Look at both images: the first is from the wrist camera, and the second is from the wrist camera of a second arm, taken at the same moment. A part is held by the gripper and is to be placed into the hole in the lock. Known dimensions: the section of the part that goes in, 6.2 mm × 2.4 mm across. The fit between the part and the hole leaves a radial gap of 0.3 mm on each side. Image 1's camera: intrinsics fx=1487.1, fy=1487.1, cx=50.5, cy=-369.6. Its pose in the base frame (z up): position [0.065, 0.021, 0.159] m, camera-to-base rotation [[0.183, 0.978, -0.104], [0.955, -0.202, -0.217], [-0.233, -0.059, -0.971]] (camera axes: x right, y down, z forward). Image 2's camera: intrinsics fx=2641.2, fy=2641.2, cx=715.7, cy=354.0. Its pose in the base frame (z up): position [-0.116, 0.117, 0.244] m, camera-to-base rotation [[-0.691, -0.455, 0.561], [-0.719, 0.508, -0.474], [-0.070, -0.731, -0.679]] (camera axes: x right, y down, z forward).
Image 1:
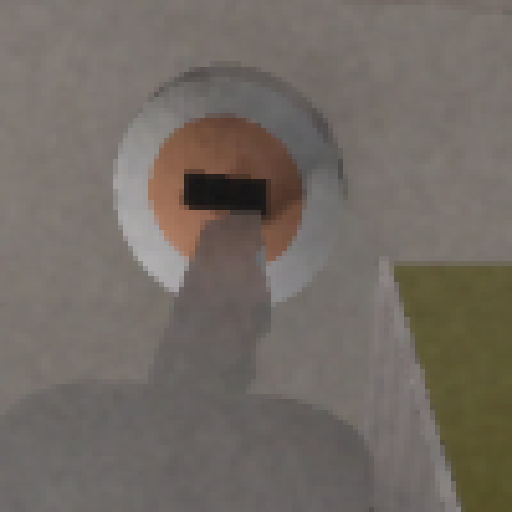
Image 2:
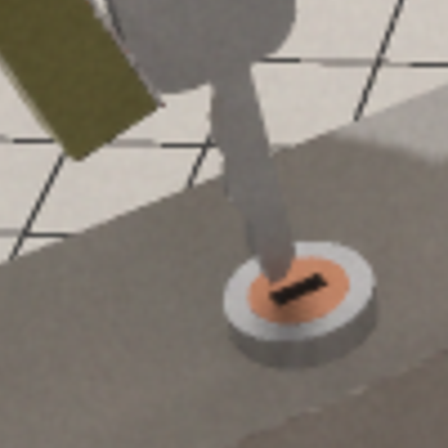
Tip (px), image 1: (248, 227)
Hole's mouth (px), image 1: (225, 193)
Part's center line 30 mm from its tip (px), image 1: (196, 415)
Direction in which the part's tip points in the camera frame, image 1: [0.23, 0.03, 0.97]
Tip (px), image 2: (274, 277)
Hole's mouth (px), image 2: (298, 290)
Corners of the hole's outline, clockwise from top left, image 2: (267, 294), (318, 272), (328, 285), (277, 307)
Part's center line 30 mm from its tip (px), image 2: (220, 71)
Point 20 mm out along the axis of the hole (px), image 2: (267, 158)
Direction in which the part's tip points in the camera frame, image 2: [0.09, 0.74, 0.66]
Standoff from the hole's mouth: 2 mm
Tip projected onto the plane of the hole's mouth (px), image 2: (276, 288)
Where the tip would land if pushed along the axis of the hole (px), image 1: (250, 220)
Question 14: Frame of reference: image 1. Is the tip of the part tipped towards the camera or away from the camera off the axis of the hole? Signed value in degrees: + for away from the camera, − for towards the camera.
-1
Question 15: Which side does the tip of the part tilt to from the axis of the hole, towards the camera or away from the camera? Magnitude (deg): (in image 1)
Towards, 1°
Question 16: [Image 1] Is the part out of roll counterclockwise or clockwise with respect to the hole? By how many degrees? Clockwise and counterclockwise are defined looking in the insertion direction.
Counterclockwise, 2°
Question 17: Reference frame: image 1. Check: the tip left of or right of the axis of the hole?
Right
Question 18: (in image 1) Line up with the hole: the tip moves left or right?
Left
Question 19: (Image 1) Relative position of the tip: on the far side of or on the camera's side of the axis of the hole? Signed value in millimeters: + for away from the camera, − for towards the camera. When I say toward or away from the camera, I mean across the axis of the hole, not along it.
1
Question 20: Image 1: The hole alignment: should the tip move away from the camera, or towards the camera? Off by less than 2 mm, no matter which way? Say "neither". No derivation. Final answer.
neither
